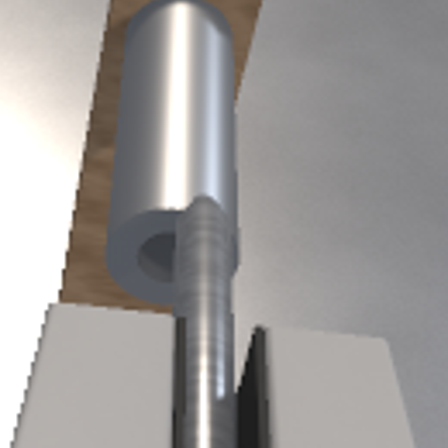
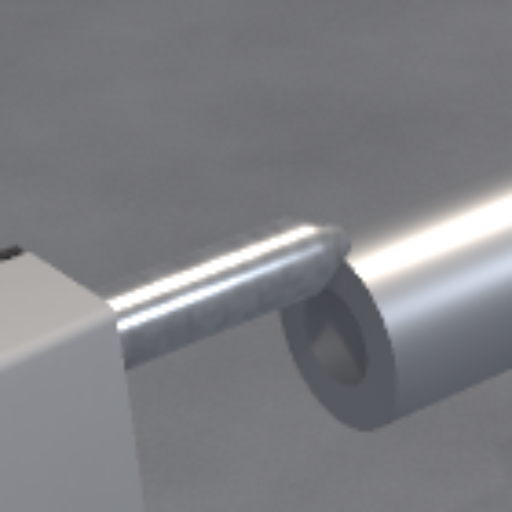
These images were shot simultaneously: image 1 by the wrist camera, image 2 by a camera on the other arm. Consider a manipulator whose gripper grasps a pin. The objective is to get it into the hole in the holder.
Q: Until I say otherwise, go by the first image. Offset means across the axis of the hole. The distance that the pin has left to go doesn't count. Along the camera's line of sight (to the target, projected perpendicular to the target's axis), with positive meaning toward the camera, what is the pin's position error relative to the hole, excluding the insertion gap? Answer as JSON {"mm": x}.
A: {"mm": 7}
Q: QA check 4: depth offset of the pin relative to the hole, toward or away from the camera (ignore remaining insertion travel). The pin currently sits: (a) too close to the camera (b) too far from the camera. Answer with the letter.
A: a
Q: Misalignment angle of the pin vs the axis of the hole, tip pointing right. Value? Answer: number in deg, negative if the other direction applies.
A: 0.0
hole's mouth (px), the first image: (172, 258)
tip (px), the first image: (203, 202)
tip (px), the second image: (340, 239)
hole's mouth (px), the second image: (335, 336)
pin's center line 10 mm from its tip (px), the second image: (205, 292)
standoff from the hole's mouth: 0 mm
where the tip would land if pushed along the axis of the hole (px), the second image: (342, 239)
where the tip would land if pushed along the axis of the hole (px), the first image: (203, 201)
